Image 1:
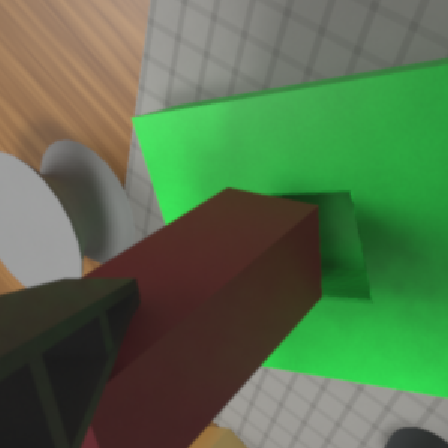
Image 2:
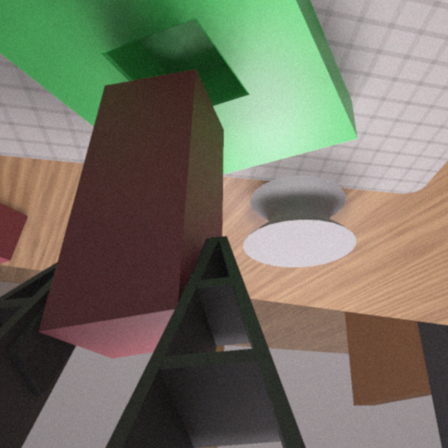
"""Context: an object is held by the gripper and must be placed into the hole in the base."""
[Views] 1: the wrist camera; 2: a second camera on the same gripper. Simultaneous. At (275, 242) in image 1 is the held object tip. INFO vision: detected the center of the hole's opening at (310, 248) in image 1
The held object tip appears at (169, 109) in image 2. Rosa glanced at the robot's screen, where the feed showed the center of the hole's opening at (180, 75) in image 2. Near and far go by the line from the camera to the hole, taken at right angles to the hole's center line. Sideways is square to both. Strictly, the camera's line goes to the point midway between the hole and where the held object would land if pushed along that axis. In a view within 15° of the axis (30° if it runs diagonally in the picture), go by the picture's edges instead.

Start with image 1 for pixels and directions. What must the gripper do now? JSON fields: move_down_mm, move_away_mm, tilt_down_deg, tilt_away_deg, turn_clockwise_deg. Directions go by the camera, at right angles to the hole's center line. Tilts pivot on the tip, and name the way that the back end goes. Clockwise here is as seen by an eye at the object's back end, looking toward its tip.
{"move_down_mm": 7.0, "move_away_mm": -0.8, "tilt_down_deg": -3, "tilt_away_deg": -2, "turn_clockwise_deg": -13}
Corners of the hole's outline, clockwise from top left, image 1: (253, 197), (349, 193), (370, 301), (278, 293)
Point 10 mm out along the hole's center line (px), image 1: (291, 263)
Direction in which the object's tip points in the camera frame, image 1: [0.47, -0.45, 0.76]
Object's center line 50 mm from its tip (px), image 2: (150, 256)
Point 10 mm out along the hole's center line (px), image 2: (175, 97)
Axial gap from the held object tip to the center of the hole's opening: 9.0 mm
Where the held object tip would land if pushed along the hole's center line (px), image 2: (173, 89)
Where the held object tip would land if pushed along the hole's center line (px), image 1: (293, 229)

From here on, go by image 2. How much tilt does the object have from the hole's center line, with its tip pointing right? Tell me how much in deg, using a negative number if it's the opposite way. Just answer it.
-3

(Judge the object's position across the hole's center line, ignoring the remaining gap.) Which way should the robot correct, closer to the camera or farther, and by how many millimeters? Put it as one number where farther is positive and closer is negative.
-6.9 mm

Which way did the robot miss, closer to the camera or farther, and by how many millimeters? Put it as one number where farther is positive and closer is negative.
+6.9 mm

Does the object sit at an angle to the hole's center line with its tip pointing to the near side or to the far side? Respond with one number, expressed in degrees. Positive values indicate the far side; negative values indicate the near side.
2
